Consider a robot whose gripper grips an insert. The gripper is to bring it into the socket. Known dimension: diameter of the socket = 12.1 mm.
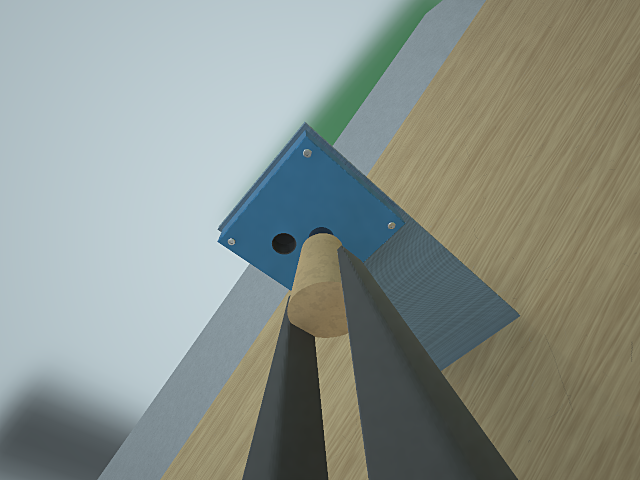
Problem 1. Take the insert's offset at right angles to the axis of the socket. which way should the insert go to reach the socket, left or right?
left

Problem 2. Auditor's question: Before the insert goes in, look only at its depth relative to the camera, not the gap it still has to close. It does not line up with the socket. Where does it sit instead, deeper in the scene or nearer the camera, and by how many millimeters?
Nearer the camera, 13.1 mm

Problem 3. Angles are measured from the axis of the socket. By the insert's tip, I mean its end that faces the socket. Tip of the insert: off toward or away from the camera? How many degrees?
Toward, 7°

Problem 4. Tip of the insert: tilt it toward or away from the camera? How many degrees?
Away, 7°

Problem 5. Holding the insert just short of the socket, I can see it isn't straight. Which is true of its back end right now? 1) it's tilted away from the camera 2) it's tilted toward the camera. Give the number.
1
